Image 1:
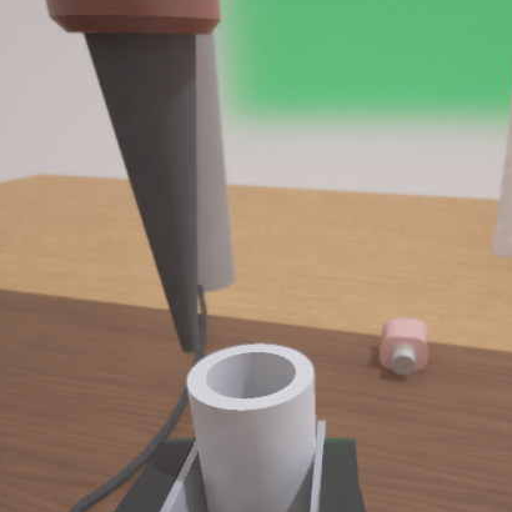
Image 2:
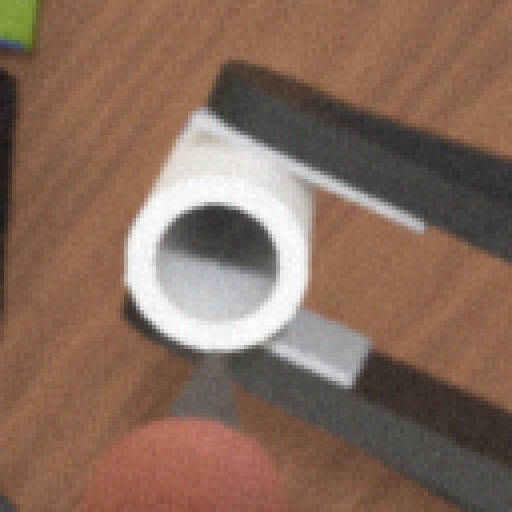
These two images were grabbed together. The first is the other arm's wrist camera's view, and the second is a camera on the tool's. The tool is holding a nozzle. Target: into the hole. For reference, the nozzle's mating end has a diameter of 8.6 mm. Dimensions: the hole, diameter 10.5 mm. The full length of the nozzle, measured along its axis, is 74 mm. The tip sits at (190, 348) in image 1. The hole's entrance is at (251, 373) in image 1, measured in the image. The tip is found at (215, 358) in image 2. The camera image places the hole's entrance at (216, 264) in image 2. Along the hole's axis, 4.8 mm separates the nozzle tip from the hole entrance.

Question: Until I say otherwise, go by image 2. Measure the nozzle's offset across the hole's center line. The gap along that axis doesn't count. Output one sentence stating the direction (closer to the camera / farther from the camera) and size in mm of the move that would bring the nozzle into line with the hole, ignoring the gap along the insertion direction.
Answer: Move it 6.1 mm closer to the camera.
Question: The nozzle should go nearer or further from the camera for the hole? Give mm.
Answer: Nearer, 6.1 mm.
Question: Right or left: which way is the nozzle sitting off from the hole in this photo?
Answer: right
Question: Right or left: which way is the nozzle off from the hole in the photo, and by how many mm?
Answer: Right, 1.9 mm
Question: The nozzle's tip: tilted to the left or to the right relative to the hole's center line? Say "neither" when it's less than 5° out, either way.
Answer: neither
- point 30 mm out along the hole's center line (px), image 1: (223, 89)
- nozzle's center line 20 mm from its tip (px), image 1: (160, 155)
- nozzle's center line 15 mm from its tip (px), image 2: (203, 425)
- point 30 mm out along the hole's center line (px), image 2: (180, 389)
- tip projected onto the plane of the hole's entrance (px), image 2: (220, 339)
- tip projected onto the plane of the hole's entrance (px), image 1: (196, 386)
